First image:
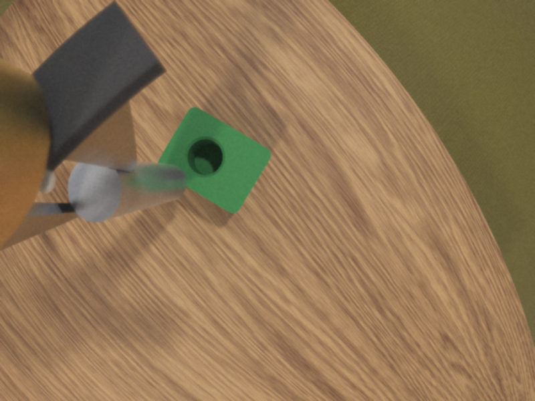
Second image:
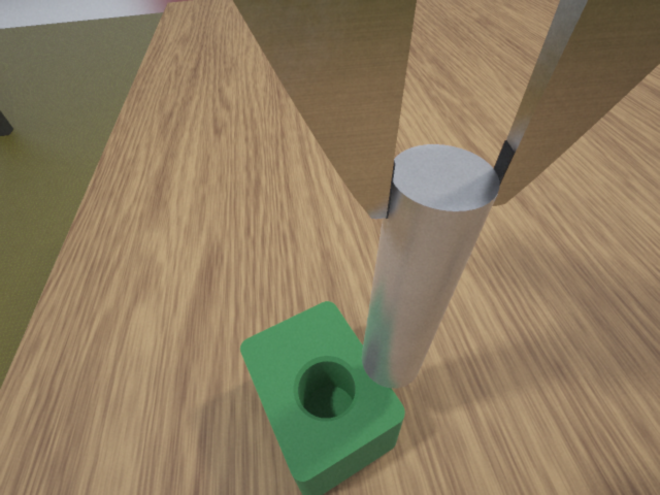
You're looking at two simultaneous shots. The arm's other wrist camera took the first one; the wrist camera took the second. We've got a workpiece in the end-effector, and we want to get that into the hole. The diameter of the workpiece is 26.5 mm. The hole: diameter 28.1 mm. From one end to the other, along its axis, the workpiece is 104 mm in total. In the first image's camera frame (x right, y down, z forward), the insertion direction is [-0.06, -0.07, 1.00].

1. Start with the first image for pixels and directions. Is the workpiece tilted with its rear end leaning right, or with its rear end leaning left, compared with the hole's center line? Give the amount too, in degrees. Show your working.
Tip at (169, 182)
50 mm back along its center line: (142, 184)
If it were straight, that would be at (146, 183)
The difference has a component of 4.0 px left
At about 1.63 px/mm, that's 4.0 / 1.63 = 2.5 mm
Its rear end leans asin(2.5 / 50) = 3° that way, so its tip points right
=> 3 degrees left
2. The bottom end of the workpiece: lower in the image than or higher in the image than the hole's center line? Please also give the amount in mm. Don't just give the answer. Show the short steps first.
Tip at (169, 182), hole at (204, 156)
Gap along the axis ≈ 17.8 mm
Pushed straight in, it lands at (174, 182)
Its miss has a component of 25.1 px down in the image
Scale that way ≈ 1.29 px/mm
Offset = 25.1 / 1.29 = 19.5 mm
=> 19.5 mm lower
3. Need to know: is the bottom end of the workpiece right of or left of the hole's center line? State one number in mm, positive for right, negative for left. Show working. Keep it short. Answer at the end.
Tip at (169, 182), hole at (204, 156)
Gap along the axis ≈ 17.8 mm
Pushed straight in, it lands at (174, 182)
Its miss has a component of 29.7 px left
Scale that way ≈ 1.26 px/mm
Offset = 29.7 / 1.26 = 23.6 mm
=> -23.6
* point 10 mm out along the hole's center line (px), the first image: (202, 155)
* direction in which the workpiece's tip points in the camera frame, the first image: [-0.01, -0.08, 1.00]
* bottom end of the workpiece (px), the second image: (390, 359)
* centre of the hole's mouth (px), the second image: (326, 386)
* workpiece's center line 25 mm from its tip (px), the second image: (398, 332)
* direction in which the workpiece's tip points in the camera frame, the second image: [-0.01, 0.66, 0.75]
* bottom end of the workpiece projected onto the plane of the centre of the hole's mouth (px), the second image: (387, 375)
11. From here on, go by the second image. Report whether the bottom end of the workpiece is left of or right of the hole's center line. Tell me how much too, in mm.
29.8 mm right
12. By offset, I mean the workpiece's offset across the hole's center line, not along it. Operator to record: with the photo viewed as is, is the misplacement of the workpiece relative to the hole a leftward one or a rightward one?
Rightward
